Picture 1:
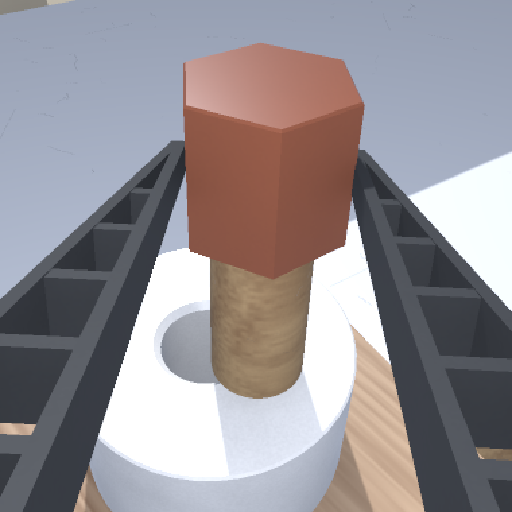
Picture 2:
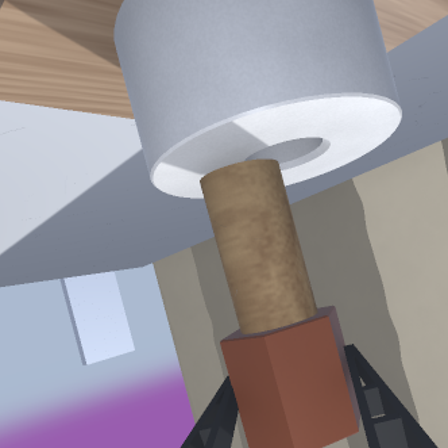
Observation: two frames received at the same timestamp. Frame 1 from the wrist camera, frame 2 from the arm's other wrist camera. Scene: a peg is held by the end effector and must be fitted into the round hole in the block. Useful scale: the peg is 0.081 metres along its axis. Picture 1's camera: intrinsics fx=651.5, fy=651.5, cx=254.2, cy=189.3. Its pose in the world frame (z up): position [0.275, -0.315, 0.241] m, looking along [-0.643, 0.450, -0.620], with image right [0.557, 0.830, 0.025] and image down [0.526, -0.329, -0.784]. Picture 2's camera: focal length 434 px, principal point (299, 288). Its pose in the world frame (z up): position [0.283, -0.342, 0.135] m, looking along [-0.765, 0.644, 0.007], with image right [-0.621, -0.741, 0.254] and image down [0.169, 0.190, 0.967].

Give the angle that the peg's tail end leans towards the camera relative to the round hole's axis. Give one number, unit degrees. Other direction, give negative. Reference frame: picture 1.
-3
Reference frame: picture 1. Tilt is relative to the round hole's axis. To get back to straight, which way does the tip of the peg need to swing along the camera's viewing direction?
Away from the camera
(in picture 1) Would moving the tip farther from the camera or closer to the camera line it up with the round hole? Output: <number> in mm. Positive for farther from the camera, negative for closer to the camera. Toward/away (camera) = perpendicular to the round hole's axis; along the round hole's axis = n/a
9.3
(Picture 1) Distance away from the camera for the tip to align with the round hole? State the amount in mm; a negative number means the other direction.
9.3
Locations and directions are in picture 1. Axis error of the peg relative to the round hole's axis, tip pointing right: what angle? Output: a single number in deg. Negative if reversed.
0
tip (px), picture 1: (257, 360)
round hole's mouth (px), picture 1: (206, 340)
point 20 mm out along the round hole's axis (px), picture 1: (204, 290)
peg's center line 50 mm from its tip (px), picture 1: (263, 210)
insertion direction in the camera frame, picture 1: [-0.03, 0.78, 0.62]
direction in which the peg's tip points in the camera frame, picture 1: [-0.03, 0.81, 0.58]
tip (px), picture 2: (239, 173)
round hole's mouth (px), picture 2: (285, 157)
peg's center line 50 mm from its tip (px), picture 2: (282, 332)
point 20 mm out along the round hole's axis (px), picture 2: (301, 218)
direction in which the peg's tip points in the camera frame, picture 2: [-0.26, -0.96, -0.06]
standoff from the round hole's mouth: 3.3 mm
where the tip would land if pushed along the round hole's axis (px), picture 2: (236, 162)
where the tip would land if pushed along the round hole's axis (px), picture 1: (256, 367)
